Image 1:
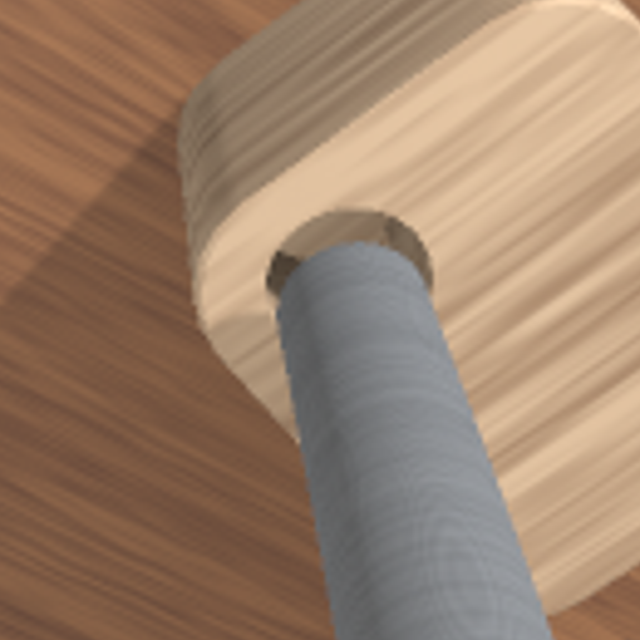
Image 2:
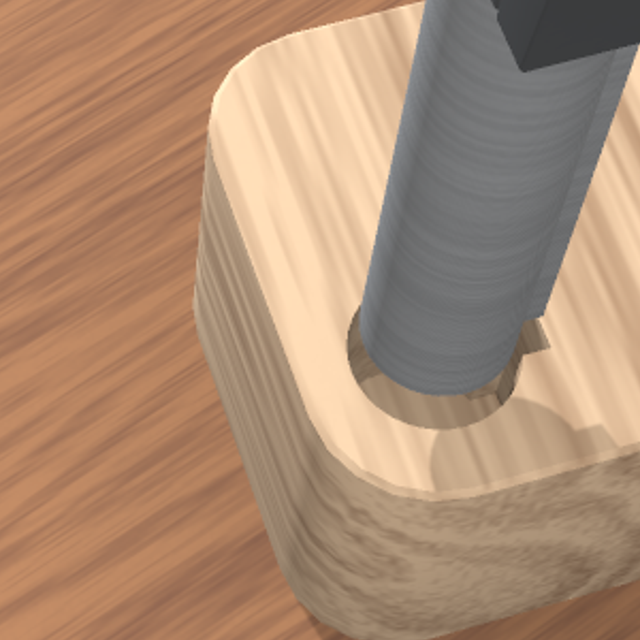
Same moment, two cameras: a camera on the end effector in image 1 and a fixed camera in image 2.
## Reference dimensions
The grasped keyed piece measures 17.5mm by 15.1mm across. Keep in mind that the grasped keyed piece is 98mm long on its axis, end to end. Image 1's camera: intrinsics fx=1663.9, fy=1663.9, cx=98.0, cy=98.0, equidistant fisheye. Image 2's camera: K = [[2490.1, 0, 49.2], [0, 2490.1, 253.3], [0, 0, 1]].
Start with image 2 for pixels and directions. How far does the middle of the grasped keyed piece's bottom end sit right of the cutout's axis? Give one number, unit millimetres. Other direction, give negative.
-0.3
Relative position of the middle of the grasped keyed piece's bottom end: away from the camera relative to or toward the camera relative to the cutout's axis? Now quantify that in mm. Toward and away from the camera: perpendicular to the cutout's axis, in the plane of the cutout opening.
Toward, 0.5 mm
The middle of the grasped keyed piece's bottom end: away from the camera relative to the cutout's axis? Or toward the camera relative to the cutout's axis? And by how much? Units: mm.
Toward, 0.5 mm
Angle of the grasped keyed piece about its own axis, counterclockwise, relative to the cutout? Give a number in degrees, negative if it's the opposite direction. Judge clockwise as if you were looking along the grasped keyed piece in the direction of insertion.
0
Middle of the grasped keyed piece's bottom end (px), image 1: [352, 311]
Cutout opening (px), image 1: [349, 285]
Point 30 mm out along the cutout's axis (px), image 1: [395, 446]
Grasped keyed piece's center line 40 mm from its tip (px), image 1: [420, 555]
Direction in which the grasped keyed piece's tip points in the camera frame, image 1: [0.00, -0.36, 0.93]
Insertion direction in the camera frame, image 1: [0.00, -0.36, 0.93]
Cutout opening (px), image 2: [434, 349]
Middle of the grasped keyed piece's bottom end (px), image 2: [438, 325]
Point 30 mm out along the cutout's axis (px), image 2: [477, 197]
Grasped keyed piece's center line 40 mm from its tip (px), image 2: [499, 103]
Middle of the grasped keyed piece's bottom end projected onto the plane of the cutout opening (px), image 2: [430, 353]
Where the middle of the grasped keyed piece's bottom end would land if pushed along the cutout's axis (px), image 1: [344, 282]
